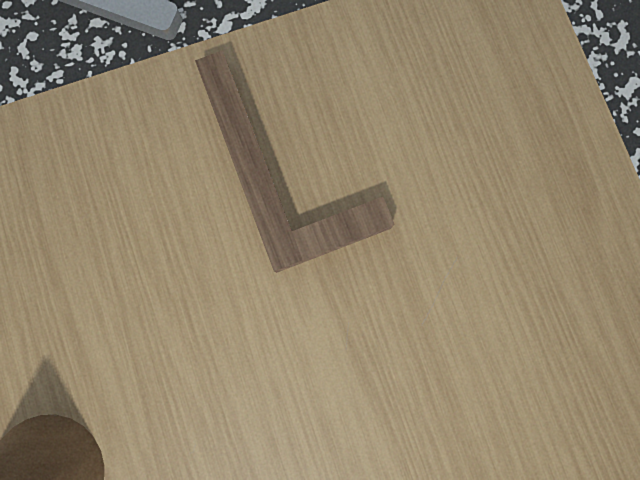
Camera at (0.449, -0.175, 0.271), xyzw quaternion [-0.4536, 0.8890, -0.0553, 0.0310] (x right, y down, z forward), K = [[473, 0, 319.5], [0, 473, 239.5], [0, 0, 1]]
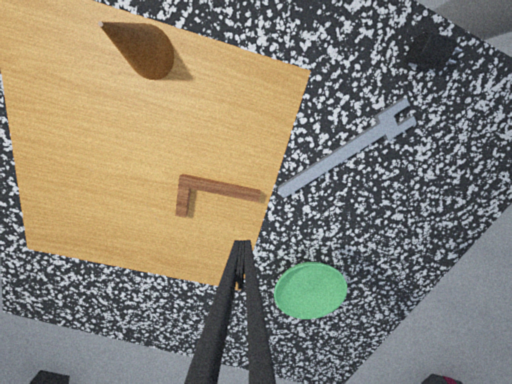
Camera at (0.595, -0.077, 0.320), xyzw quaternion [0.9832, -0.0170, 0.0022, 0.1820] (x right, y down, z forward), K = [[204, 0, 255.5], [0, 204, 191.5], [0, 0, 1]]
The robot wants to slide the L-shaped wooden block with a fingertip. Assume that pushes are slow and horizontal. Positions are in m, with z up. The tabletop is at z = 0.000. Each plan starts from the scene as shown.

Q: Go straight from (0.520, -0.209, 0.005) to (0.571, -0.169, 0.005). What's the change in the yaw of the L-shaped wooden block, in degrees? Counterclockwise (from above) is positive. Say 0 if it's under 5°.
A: 26

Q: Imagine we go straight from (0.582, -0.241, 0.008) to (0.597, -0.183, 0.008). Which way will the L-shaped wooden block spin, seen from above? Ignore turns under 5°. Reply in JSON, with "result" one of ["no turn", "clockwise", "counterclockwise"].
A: {"result": "counterclockwise"}

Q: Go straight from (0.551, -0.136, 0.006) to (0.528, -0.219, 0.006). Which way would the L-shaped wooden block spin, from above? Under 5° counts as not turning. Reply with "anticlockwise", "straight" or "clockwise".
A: clockwise

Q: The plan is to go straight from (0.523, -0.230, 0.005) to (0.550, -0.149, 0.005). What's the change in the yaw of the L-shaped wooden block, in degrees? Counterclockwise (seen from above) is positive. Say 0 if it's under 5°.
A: 27

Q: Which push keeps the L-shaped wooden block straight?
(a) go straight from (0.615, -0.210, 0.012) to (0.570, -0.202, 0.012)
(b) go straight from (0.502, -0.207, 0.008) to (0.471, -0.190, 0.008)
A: (a)

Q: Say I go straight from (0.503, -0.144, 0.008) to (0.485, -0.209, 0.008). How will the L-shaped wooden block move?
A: It slides, and turns counterclockwise by about 35° (seen from above).

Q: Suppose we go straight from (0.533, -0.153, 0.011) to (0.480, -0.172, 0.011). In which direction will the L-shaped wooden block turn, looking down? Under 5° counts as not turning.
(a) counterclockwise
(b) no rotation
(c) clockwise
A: a

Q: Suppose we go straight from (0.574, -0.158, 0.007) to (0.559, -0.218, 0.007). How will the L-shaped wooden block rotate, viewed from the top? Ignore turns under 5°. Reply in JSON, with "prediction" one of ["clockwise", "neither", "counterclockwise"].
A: {"prediction": "clockwise"}

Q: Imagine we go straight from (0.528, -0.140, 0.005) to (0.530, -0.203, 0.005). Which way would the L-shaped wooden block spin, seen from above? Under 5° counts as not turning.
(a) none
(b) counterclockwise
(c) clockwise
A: c

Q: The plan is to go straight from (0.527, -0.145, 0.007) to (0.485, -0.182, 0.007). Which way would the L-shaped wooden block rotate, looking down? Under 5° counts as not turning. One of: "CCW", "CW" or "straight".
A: CCW

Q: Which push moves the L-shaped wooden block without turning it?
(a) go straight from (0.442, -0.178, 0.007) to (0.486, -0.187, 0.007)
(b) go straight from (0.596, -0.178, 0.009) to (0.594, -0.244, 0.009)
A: (a)
